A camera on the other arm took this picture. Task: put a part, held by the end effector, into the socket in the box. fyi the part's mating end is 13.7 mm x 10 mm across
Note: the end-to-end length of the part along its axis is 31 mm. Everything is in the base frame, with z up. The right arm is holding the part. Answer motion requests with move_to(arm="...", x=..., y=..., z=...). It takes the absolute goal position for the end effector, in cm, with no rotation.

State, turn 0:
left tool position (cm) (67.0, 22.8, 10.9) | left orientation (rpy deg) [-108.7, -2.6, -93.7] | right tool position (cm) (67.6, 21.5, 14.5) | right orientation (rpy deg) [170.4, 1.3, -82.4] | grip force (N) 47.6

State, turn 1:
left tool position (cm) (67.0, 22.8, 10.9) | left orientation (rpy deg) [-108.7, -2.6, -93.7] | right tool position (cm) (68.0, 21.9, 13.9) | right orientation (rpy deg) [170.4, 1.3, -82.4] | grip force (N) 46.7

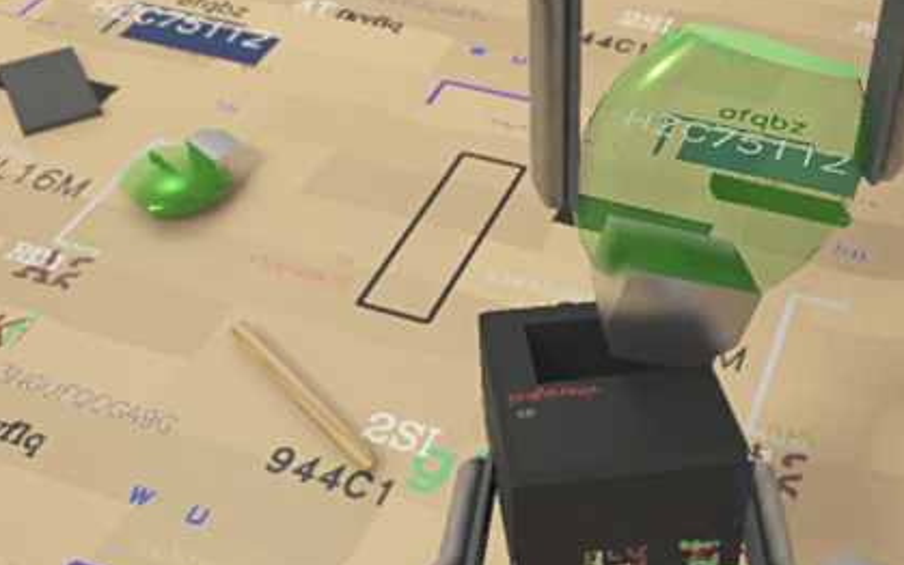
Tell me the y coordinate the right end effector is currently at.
21.9
